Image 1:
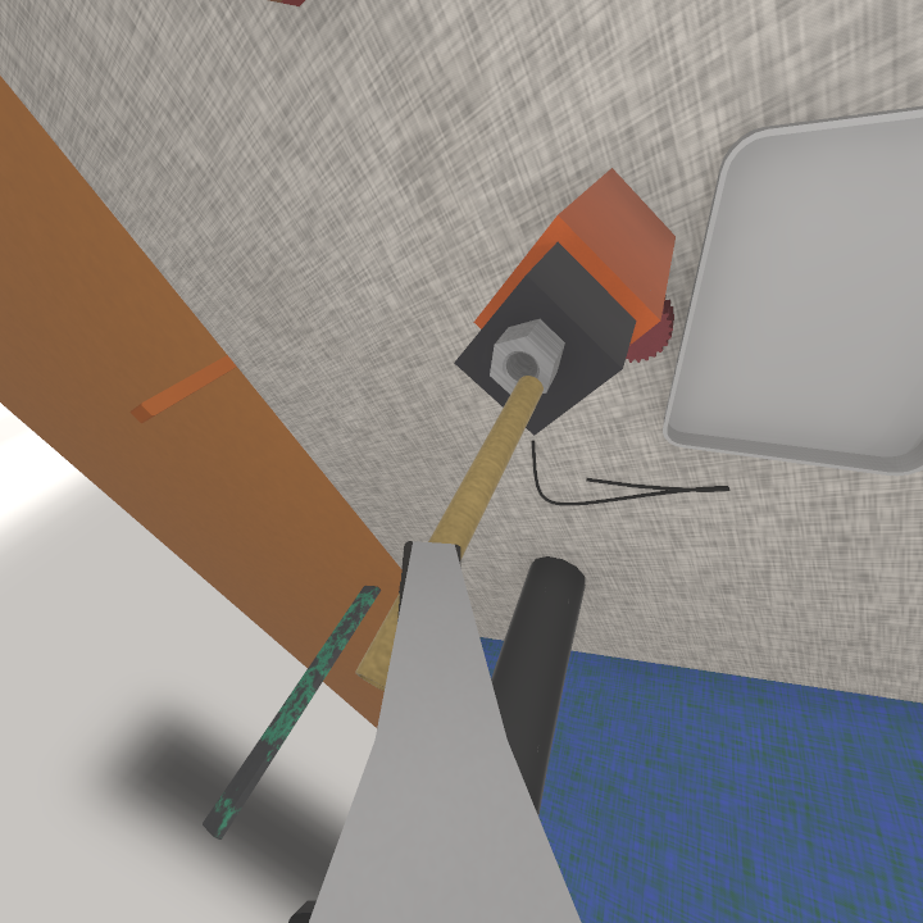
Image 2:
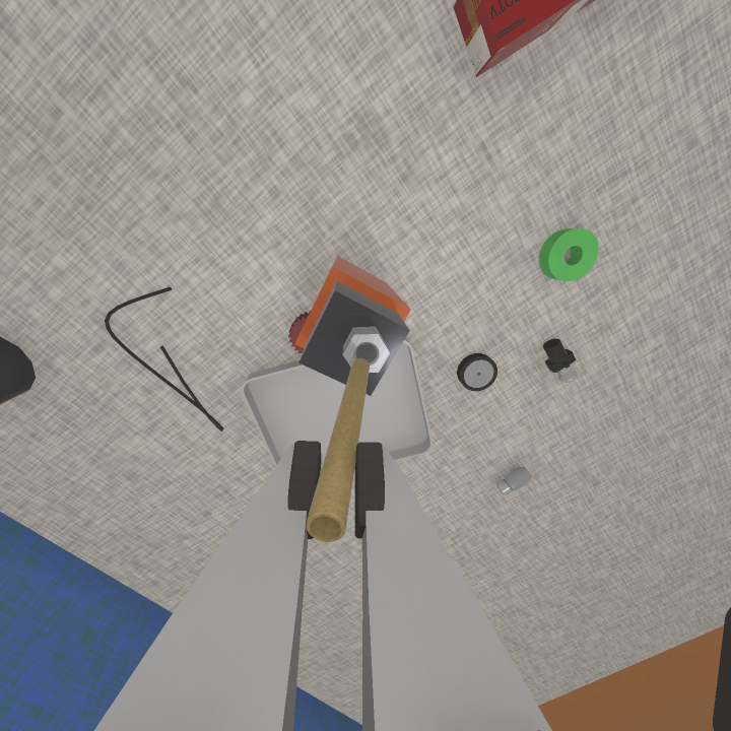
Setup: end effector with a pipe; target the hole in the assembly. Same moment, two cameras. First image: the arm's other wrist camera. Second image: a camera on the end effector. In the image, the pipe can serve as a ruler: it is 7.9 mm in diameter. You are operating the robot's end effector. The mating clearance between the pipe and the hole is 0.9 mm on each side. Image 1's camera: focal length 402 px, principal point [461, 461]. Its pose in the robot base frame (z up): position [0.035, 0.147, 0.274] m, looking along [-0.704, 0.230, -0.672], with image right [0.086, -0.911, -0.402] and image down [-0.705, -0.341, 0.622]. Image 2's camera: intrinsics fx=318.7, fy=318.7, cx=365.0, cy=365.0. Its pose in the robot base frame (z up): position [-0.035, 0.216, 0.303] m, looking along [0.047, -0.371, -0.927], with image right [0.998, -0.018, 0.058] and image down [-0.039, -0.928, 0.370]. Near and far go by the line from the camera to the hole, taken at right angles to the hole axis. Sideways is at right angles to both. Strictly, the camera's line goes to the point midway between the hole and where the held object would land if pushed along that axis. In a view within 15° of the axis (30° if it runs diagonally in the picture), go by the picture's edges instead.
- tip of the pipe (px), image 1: [530, 387]
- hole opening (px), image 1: [520, 369]
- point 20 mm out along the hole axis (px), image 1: [497, 404]
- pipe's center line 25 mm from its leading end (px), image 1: [499, 445]
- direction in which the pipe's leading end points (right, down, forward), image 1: [0.41, -0.70, 0.58]
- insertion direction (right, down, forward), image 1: [0.40, -0.62, 0.67]
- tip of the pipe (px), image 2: [360, 366]
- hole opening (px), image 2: [366, 354]
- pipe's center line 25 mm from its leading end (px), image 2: [355, 391]
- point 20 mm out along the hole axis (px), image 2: [369, 371]
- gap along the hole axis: 3.2 mm
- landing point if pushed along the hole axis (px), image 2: [360, 363]
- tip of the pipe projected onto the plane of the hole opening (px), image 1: [533, 381]

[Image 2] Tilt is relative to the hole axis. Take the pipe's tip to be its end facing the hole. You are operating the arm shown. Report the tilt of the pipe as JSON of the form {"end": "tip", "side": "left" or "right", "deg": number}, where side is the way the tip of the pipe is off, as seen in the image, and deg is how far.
{"end": "tip", "side": "right", "deg": 7}

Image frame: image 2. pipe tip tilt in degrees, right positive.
7

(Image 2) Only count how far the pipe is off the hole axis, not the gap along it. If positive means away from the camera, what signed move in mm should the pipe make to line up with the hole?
-4.2 mm

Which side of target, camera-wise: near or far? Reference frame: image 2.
Far.

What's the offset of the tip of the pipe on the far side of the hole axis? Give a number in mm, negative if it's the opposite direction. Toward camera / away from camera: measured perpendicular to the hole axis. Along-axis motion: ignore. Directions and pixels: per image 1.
1.5

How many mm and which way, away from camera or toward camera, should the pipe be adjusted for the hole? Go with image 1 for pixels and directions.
1.5 mm toward the camera.
